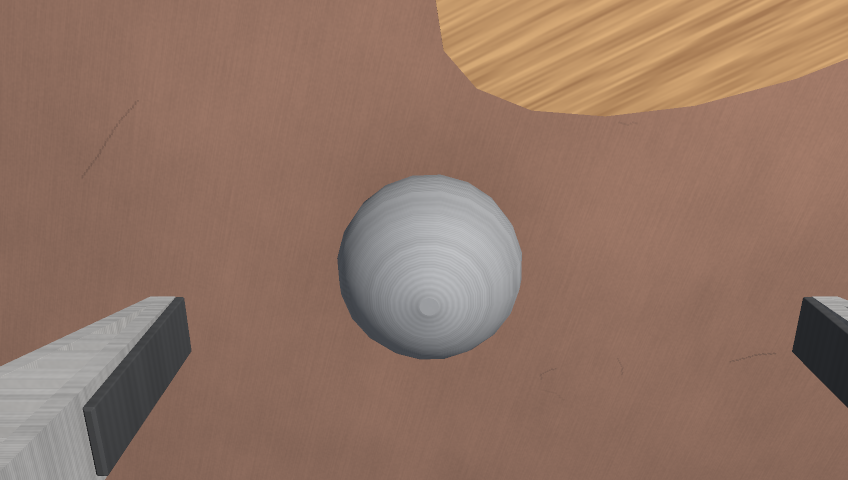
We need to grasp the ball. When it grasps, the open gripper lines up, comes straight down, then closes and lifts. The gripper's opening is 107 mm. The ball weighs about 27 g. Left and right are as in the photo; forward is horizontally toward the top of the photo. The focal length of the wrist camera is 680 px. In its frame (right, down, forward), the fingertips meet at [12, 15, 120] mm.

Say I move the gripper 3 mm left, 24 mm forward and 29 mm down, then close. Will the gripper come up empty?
Yes

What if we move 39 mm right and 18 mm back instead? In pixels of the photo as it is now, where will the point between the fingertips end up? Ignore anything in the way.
[696, 414]

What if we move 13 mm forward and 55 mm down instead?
[474, 172]

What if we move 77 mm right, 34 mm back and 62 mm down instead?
[747, 331]
